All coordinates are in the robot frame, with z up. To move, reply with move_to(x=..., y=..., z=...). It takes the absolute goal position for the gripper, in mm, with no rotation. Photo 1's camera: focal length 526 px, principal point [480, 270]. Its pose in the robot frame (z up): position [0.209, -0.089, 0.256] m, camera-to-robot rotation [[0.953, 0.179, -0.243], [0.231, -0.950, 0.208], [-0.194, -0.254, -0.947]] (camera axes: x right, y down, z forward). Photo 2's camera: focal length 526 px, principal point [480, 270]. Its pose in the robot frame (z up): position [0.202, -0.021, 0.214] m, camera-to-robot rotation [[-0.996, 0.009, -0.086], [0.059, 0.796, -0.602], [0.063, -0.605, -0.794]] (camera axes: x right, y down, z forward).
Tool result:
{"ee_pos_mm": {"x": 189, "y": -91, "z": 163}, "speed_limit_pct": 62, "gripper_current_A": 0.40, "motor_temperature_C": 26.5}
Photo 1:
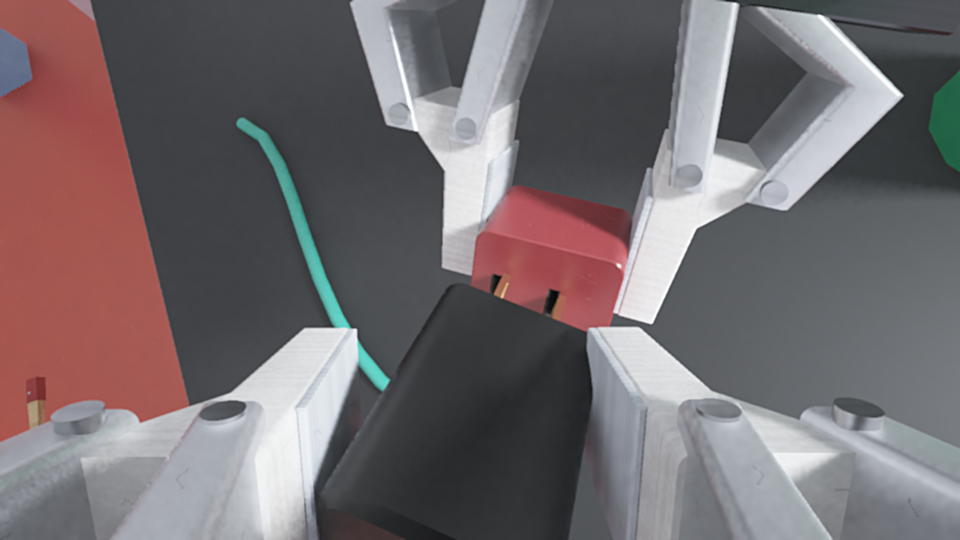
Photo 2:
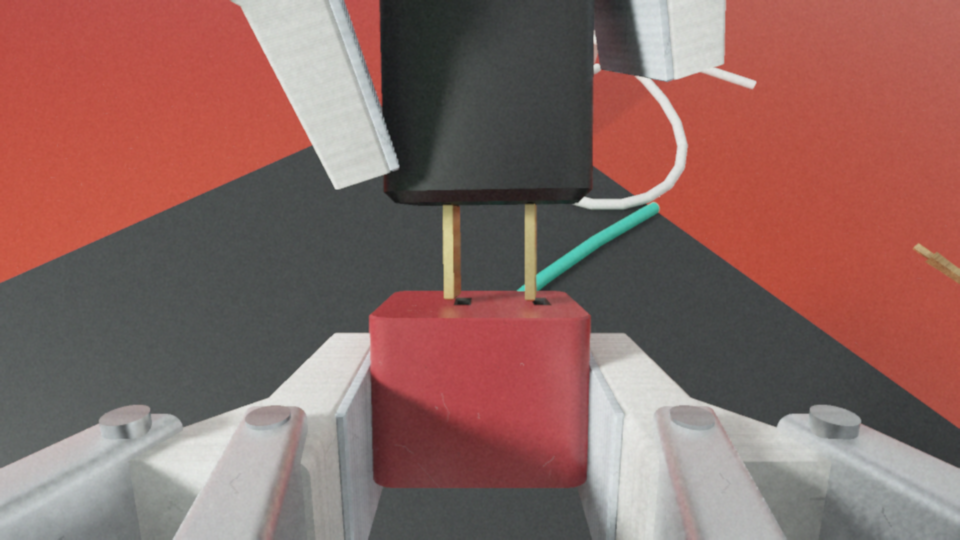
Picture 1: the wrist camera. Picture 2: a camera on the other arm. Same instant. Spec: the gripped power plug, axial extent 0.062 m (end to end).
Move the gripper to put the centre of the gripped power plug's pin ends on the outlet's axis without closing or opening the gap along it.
move_to(x=187, y=-92, z=162)
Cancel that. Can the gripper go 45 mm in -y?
move_to(x=189, y=-136, z=163)
